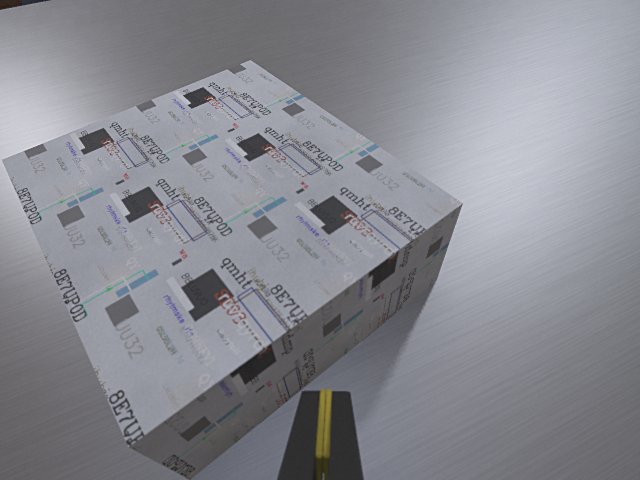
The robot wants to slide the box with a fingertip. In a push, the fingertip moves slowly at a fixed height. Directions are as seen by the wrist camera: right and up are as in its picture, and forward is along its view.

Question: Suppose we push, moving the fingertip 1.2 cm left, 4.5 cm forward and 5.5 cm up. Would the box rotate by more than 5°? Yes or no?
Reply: Yes
